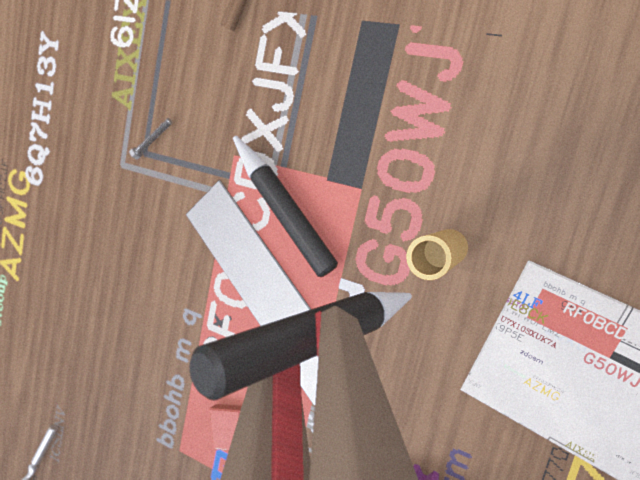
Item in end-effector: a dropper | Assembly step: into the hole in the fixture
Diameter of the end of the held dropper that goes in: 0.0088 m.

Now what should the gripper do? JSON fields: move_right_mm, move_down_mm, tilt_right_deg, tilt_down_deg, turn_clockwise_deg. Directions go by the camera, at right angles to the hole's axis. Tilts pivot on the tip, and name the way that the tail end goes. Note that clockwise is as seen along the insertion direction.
{"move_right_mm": 3.1, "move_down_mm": -9.1, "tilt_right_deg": 17, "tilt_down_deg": -3, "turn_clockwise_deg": 0}
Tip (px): (408, 296)
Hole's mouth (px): (428, 257)
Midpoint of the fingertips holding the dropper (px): (307, 328)
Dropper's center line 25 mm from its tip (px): (349, 318)
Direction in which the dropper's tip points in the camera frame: [0.65, -0.11, 0.75]
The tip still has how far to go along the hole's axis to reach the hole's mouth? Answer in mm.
Hard to tell from nearly end-on: about 6 to 20 mm. A side view would help.
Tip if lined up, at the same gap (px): (421, 261)
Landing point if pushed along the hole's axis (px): (416, 290)
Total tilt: 17 degrees
